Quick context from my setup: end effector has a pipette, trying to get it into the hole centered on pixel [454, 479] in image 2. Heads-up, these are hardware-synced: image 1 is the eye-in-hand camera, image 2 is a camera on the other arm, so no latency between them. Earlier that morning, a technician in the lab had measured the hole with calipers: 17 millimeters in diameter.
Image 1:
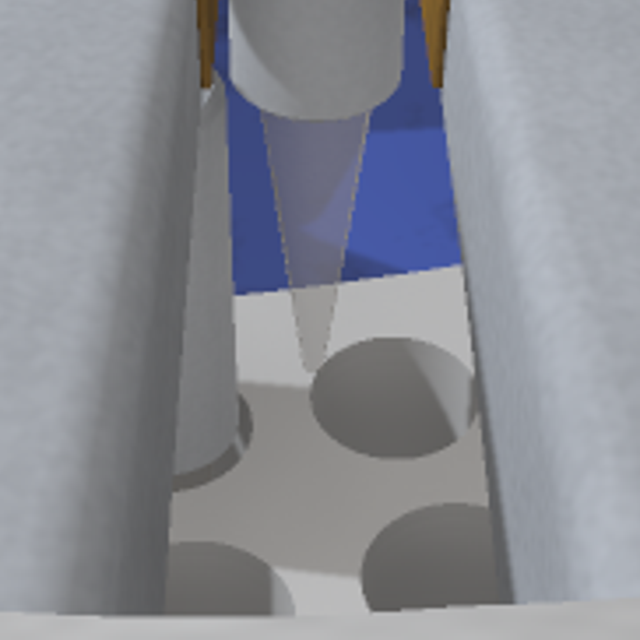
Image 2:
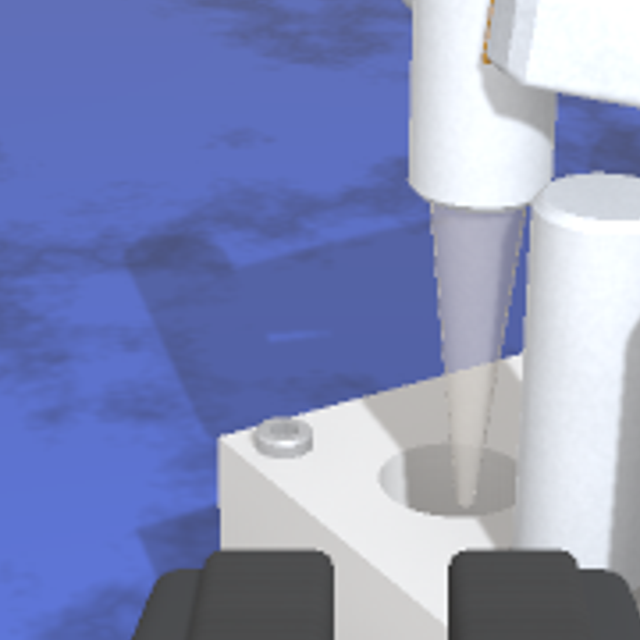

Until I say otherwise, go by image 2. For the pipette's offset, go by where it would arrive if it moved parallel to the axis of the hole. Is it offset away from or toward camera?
Toward
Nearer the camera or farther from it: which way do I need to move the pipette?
Farther from it.
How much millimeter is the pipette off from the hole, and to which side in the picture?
1.3 mm to the right
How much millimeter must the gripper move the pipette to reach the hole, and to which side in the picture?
1.3 mm to the left
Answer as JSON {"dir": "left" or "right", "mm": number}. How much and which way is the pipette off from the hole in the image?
{"dir": "right", "mm": 1.3}
